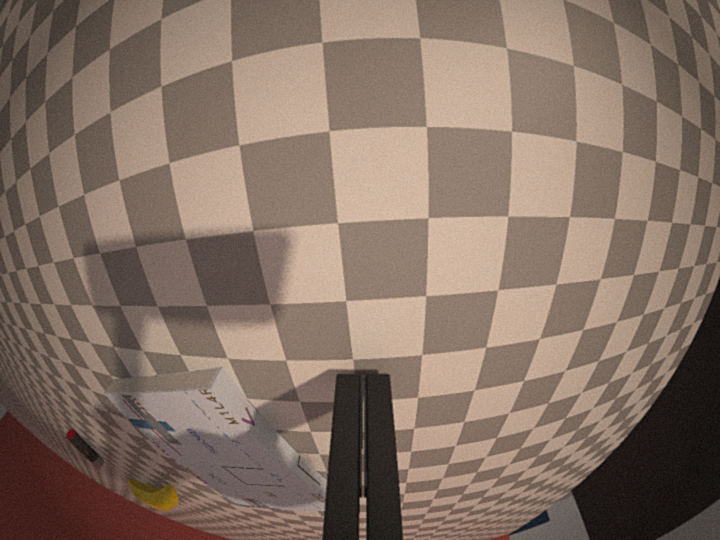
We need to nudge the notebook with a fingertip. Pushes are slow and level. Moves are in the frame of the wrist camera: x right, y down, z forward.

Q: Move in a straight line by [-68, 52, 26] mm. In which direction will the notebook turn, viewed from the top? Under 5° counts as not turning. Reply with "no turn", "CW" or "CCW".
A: CCW
